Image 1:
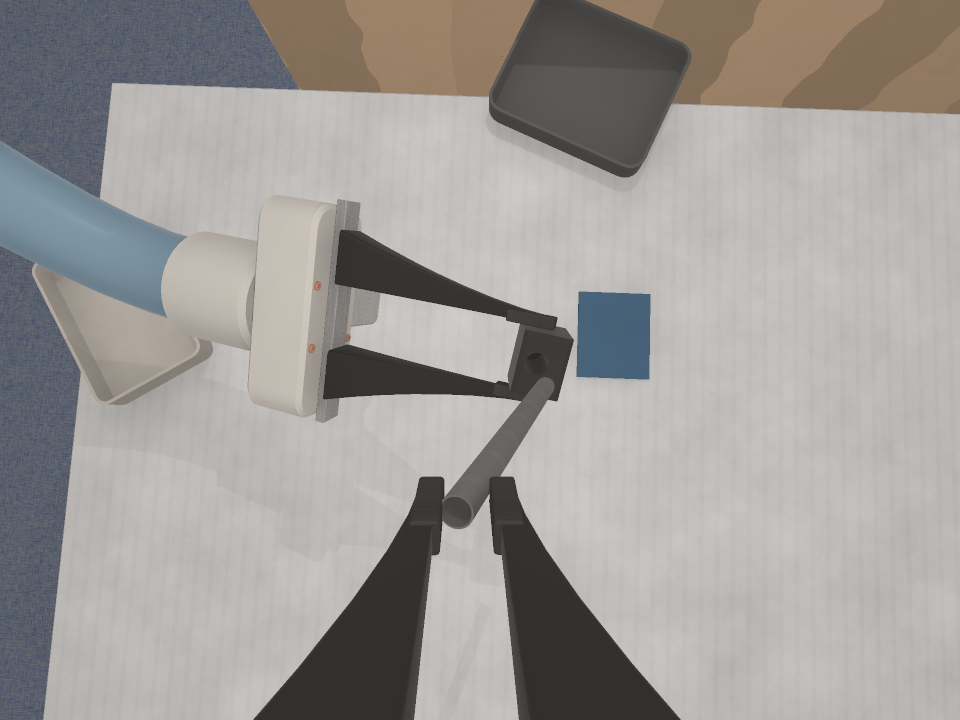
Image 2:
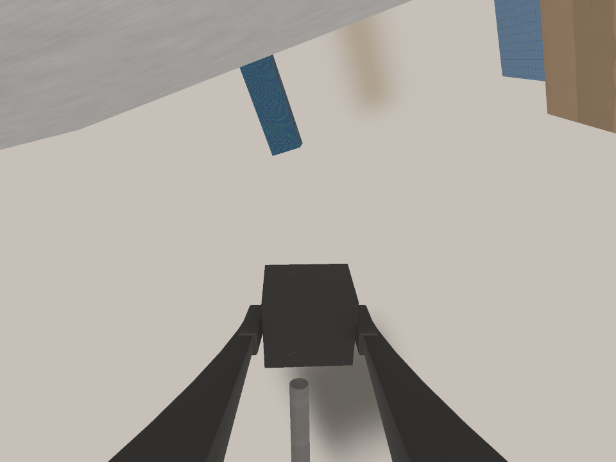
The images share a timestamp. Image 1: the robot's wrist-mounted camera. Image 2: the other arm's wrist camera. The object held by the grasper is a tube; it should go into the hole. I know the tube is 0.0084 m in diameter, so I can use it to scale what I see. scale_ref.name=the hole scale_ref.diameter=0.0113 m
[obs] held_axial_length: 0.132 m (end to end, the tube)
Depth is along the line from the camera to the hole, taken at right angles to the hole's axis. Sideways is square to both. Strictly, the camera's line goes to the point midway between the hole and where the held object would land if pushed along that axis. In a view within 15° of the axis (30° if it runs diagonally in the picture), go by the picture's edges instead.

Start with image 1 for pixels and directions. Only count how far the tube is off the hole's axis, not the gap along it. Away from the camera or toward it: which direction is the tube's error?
Away from the camera.
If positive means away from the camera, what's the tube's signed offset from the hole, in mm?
+5.1 mm
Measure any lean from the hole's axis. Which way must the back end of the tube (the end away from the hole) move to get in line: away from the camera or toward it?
Away from the camera
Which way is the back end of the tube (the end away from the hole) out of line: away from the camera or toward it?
Toward it
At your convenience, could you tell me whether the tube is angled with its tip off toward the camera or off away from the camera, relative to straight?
Away
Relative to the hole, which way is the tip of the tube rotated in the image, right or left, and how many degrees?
Right, 13 degrees
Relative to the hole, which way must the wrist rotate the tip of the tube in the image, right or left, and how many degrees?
Left, 13 degrees
